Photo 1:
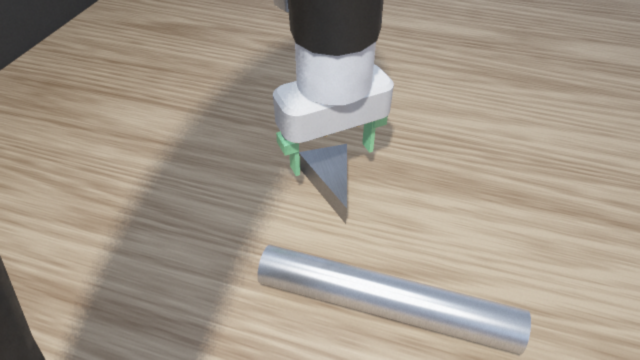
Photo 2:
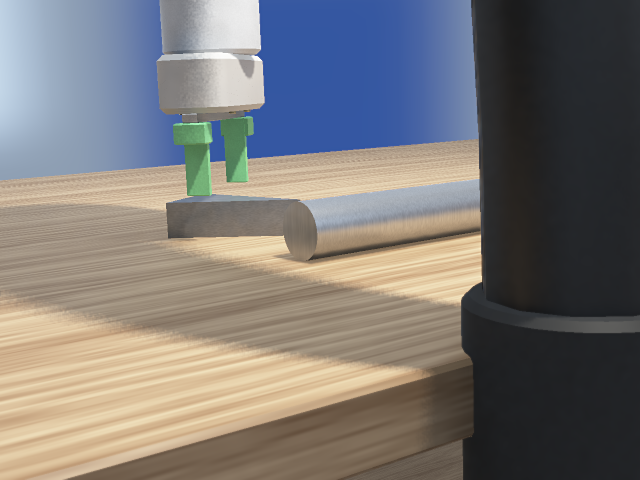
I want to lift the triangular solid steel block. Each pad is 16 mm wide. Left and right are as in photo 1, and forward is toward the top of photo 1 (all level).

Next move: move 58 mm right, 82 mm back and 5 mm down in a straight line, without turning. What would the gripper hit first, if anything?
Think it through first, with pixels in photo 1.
Path of the gripper's tip: (332, 159) to (395, 223)
Height above the table: 31 mm to 26 mm
Nothing is in the way.
Answer: Nothing
